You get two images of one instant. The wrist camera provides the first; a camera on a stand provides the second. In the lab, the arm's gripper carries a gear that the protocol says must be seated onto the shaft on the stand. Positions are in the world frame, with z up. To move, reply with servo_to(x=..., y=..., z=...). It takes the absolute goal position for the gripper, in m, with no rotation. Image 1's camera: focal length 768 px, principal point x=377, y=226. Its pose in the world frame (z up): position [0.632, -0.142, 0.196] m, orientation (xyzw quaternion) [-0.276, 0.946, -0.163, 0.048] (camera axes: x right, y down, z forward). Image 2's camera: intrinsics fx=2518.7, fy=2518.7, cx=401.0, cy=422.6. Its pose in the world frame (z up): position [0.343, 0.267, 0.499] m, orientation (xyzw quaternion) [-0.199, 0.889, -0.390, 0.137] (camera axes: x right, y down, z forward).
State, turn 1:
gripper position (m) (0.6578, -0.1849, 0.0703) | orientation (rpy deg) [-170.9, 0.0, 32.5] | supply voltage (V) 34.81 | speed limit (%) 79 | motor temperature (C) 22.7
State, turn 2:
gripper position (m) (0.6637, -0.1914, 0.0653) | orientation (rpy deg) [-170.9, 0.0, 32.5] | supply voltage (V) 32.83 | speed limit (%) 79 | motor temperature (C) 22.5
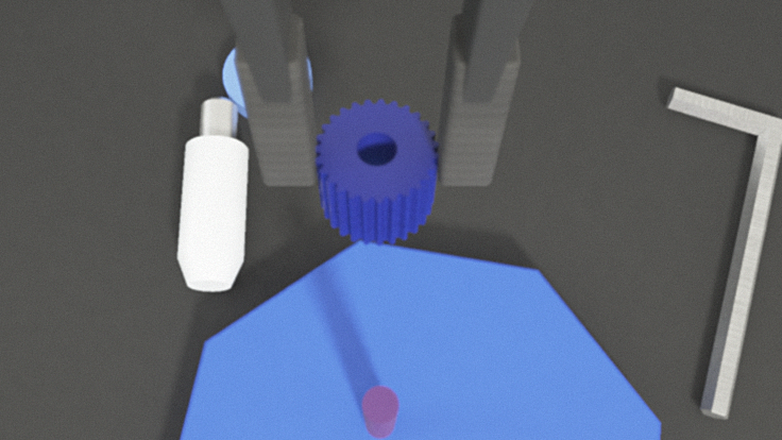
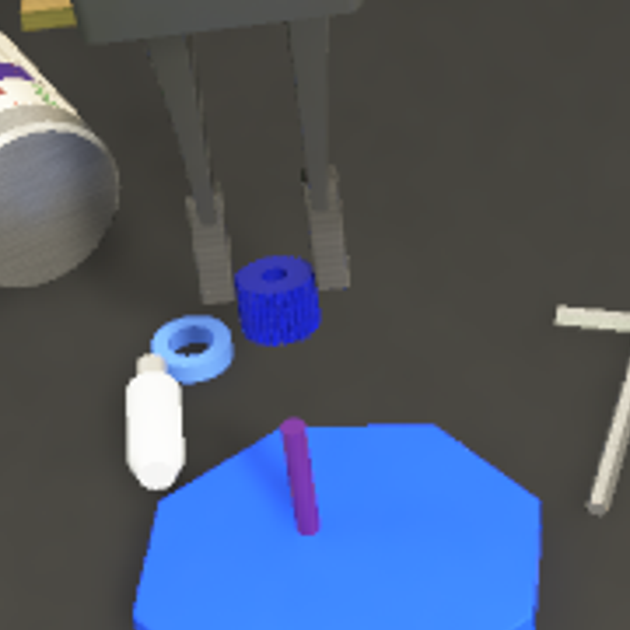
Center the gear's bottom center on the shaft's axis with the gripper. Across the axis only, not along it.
servo_to(x=0.6412, y=-0.1575, z=0.0653)
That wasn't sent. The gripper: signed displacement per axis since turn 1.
(0.0059, -0.0065, -0.0050)
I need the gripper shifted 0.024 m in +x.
servo_to(x=0.6877, y=-0.1914, z=0.0653)
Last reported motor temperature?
22.5 C
